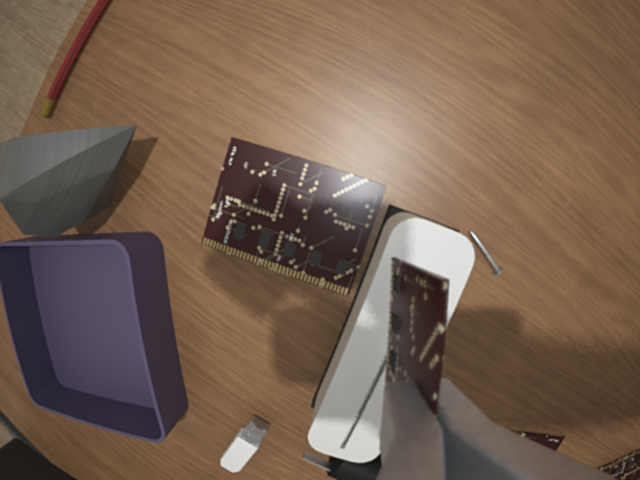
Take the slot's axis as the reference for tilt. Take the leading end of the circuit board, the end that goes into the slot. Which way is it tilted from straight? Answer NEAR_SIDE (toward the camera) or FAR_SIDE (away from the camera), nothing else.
FAR_SIDE

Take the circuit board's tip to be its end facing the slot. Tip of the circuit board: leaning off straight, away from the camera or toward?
Away

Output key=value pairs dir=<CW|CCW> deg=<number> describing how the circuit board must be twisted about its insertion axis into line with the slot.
dir=CW deg=18

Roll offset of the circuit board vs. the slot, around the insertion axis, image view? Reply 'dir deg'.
ccw 18

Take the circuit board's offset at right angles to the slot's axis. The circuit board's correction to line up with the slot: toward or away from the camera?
Away

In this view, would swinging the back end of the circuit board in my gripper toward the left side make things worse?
No

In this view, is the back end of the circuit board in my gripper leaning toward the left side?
No

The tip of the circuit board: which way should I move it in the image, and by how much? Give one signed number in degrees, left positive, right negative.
-7°

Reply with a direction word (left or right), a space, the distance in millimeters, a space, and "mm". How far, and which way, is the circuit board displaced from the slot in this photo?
right 6 mm
